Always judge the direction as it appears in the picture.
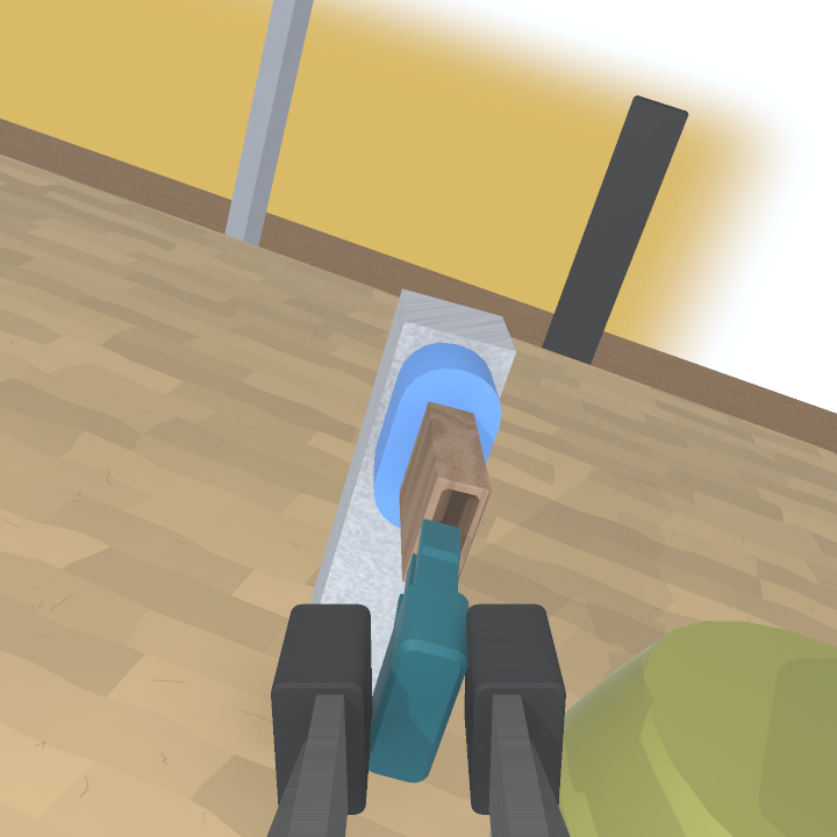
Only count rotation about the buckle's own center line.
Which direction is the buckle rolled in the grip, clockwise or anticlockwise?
Clockwise
